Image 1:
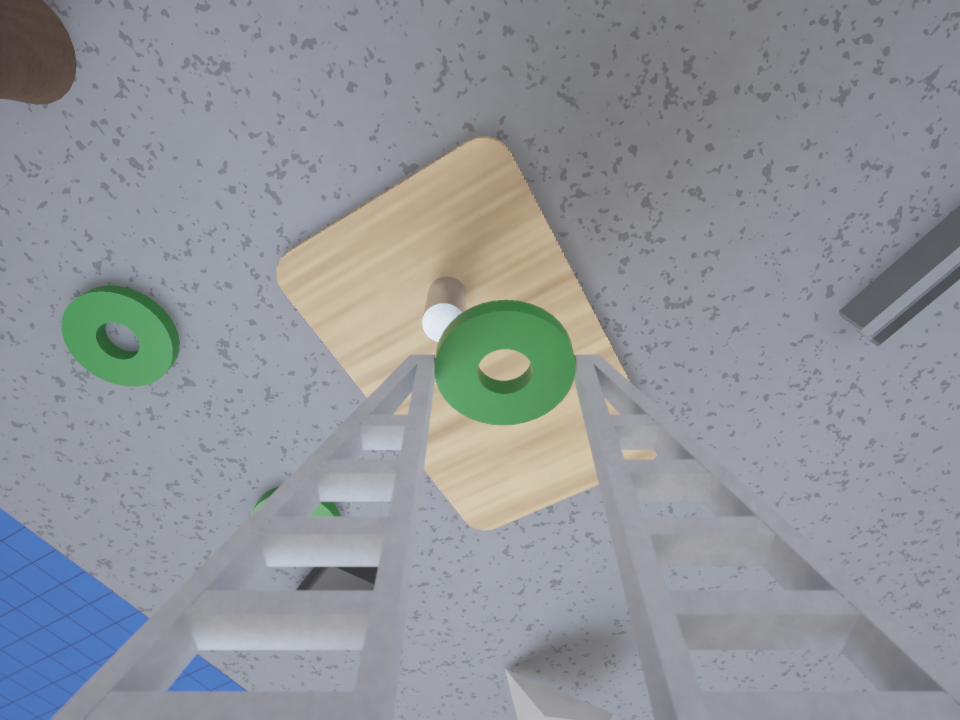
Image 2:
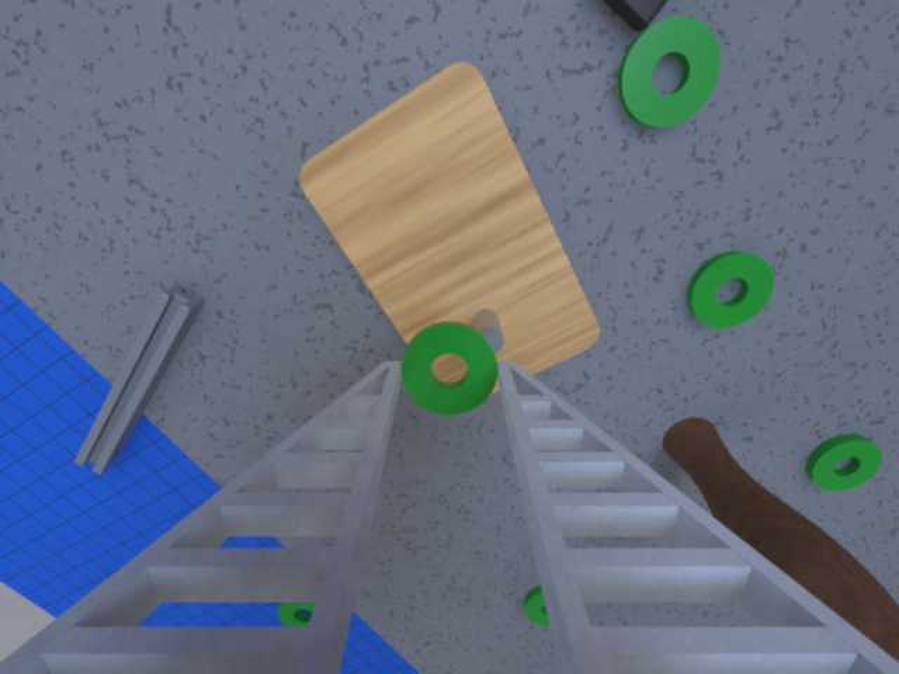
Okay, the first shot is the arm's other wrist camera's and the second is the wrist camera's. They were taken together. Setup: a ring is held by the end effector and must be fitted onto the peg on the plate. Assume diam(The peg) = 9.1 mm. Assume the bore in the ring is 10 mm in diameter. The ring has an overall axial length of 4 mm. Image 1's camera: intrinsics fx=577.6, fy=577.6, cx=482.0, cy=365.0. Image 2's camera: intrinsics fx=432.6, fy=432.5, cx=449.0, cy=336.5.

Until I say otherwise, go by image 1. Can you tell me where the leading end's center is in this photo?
[504, 359]

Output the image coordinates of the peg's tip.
[444, 323]

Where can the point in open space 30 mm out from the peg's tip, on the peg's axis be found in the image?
[435, 400]

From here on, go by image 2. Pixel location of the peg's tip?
[489, 341]

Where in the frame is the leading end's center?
[449, 365]

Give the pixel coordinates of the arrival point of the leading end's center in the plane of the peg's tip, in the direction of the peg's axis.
[450, 341]

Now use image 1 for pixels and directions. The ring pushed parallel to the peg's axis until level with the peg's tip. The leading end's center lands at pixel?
[500, 323]

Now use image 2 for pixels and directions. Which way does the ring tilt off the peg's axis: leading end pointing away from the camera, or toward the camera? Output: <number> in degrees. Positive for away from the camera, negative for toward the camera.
7

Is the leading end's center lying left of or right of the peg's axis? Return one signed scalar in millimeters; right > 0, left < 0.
-11.8

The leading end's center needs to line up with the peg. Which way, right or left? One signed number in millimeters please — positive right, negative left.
11.8

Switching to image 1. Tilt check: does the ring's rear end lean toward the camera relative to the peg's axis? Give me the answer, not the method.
no

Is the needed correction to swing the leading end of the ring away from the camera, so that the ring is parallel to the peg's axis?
yes
